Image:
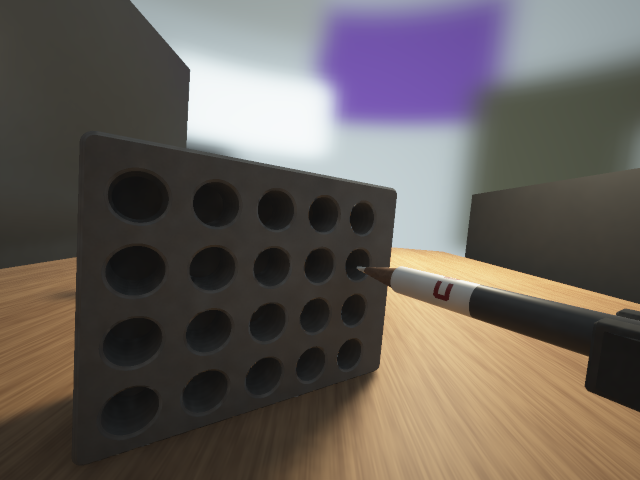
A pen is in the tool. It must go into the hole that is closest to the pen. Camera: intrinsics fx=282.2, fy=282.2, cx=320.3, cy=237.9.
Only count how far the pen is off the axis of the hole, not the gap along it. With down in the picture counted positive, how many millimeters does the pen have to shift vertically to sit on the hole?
-1.4 mm
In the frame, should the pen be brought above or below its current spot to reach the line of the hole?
Above
